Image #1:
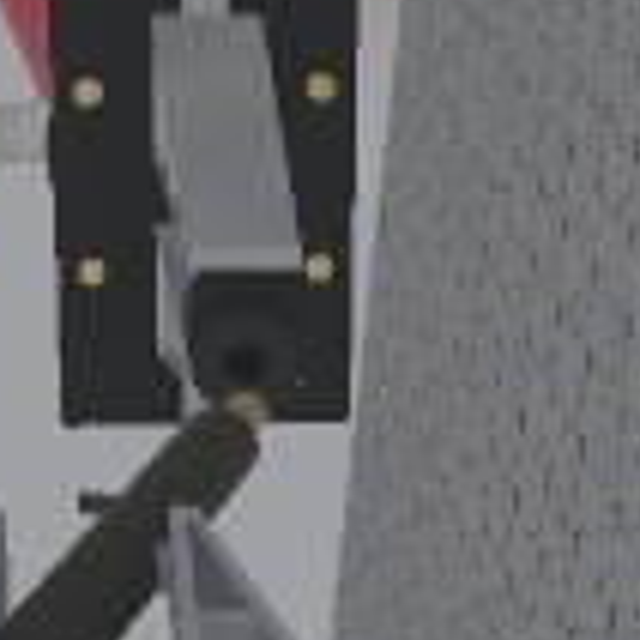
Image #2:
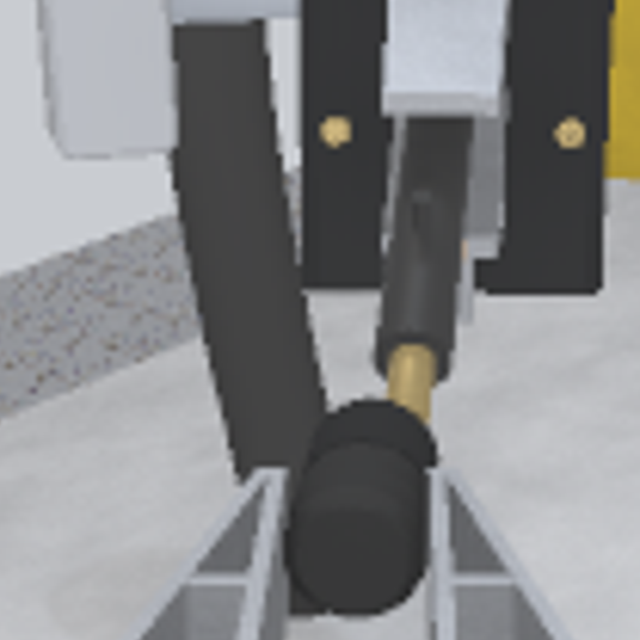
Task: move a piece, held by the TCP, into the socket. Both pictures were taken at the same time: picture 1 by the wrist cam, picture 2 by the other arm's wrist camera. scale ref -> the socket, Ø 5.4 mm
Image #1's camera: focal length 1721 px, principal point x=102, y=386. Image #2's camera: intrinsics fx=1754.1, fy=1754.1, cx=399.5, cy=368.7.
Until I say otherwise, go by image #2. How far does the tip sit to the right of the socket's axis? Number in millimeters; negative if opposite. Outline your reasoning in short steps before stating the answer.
Tip at x=405, y=423, socket at x=374, y=457
Gap along the axis ≈ 8.7 mm
Pushed straight in, it lands at x=400, y=454
Its miss has a component of 24.9 px to the right
Scale that way ≈ 9.69 px/mm
Offset = 24.9 / 9.69 = 2.6 mm
Answer: 2.6

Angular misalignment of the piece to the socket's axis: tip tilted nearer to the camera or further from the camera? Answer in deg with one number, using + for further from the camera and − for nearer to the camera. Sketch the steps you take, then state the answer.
Tip at x=405, y=423
50 mm back along its center line: x=436, y=156
If it were straight, that would be at x=429, y=285
The difference has a component of 135.0 px nearer to the camera
At about 7.34 px/mm, that's 135.0 / 7.34 = 18.4 mm
Its back end leans asin(18.4 / 50) = 22° that way, so its tip points further from the camera
Answer: 22
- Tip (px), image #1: x=247, y=411
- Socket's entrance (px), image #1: x=245, y=364
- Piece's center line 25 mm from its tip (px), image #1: x=174, y=498
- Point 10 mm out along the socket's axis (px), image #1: x=251, y=393
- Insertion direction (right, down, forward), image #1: [0.01, -0.35, 0.94]
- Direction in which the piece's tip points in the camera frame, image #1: [0.38, -0.35, 0.86]
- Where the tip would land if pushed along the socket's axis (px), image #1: x=242, y=385
